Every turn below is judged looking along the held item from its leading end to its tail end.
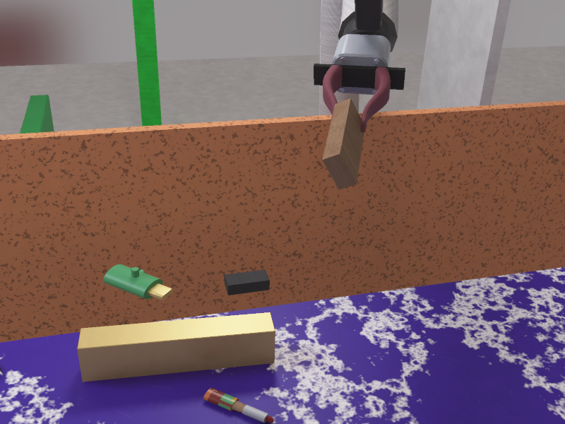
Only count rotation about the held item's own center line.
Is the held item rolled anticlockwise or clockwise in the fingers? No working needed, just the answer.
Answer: anticlockwise
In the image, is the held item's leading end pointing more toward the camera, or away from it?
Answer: toward
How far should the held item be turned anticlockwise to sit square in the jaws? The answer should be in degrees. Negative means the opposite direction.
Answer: -26
